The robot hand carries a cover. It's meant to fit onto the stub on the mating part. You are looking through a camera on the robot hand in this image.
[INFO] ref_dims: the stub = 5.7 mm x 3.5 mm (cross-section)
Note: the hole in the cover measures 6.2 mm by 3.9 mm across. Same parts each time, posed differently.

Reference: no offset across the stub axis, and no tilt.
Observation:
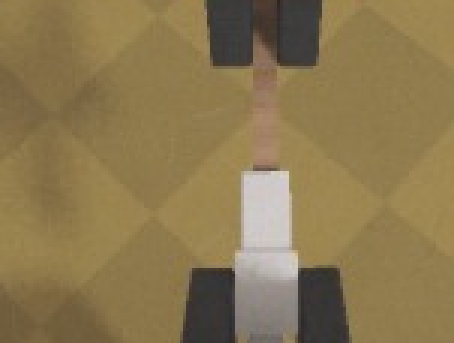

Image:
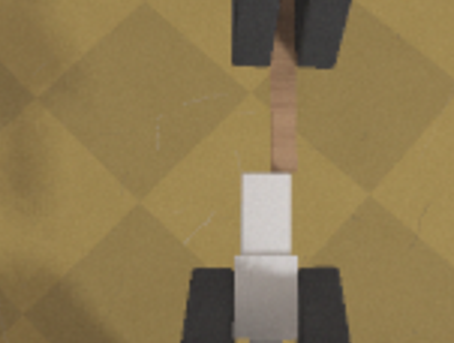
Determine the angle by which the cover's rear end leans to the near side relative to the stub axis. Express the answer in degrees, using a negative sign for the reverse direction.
-3

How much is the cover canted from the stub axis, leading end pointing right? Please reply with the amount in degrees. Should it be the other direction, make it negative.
0

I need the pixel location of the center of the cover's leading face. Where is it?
(265, 175)

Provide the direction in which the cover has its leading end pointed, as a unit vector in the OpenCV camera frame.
[0.00, -0.96, 0.28]

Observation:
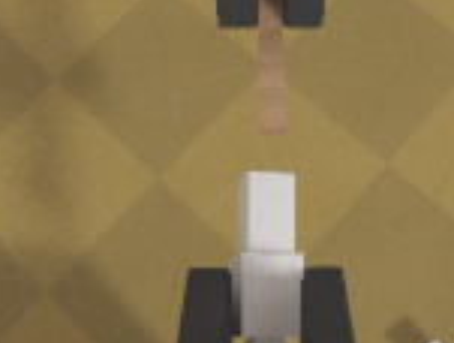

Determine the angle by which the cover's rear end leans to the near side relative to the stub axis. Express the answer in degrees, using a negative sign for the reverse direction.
0

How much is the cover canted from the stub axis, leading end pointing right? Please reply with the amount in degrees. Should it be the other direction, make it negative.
1

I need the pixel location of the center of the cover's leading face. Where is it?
(266, 174)

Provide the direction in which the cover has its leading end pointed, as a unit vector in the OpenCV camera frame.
[0.01, -0.95, 0.32]

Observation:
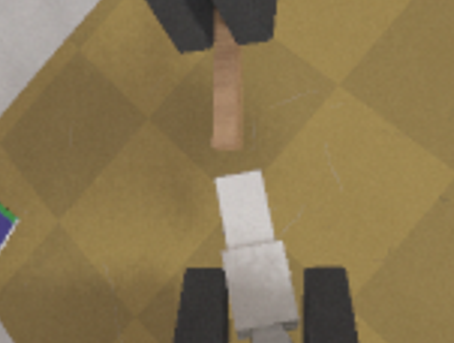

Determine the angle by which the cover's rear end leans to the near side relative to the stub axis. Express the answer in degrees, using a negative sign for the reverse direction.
11

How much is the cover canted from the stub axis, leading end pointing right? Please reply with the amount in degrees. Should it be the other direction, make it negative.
-10

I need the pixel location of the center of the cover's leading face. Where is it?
(238, 180)

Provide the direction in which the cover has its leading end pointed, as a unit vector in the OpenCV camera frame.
[-0.19, -0.84, 0.51]

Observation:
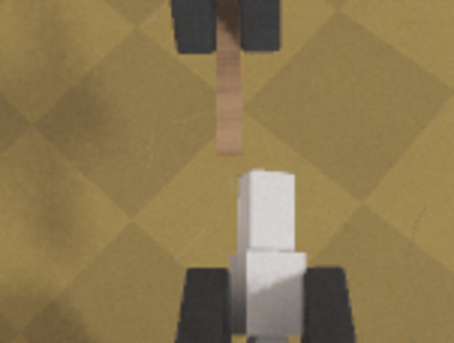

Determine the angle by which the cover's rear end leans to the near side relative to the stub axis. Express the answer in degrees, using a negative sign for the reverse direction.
-3

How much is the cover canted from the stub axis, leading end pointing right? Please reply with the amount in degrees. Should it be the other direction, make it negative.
1

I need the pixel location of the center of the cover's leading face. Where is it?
(266, 175)

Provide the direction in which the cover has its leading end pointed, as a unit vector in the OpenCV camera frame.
[0.00, -0.93, 0.36]

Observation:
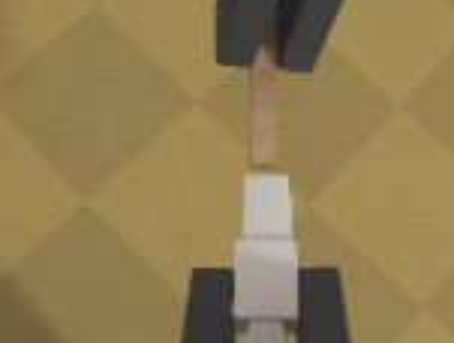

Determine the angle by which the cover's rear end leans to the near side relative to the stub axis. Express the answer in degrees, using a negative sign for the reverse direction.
19

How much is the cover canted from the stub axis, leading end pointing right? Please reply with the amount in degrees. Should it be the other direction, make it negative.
0

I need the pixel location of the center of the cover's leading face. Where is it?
(266, 183)

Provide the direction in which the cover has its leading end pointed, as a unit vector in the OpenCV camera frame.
[0.01, -0.76, 0.65]
